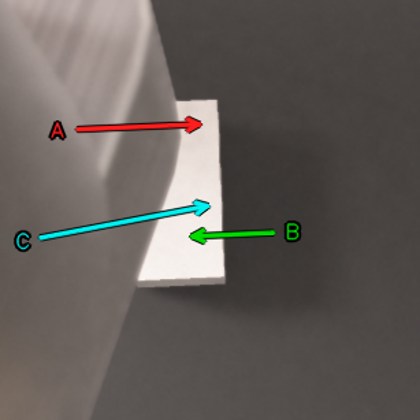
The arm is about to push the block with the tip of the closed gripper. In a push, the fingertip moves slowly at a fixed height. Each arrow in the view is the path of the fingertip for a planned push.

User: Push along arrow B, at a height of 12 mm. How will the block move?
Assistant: It slides, and turns clockwise by about 30° (seen from above).
